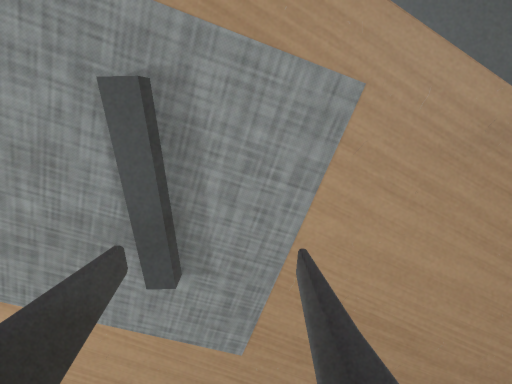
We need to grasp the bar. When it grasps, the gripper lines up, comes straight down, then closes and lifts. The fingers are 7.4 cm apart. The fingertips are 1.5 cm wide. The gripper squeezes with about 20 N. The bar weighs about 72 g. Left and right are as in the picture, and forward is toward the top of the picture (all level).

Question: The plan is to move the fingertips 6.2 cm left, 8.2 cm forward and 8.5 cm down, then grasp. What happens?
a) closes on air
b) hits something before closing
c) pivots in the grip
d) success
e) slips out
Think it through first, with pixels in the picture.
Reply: Open fingertips: [70, 68] and [187, 71]
Their height above the table: 1.2 cm
Way in: clear.
The fingers overlap it by 0.7 cm from their tips.
Width at the pads: 2.5 cm
Once gripped, the pads press on it head-on.
Weight: about 72 g
Center of mass: [147, 196], 8.3 cm horizontally from the middle of where it's gripped
The pads can hold that.
Answer: d

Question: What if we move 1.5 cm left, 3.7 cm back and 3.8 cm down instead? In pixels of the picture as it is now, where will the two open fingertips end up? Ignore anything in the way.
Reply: [143, 269] and [260, 271]

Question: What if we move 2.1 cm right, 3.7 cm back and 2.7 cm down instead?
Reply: [196, 281] and [320, 283]

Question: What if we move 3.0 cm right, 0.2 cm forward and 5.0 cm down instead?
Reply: [214, 206] and [332, 209]

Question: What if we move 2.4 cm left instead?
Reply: [69, 258] and [241, 261]

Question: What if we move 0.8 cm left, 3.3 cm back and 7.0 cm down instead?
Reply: [169, 236] and [268, 238]

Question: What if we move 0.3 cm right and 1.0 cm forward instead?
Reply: [129, 237] and [306, 240]

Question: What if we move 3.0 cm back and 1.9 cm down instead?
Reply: [154, 281] and [288, 283]
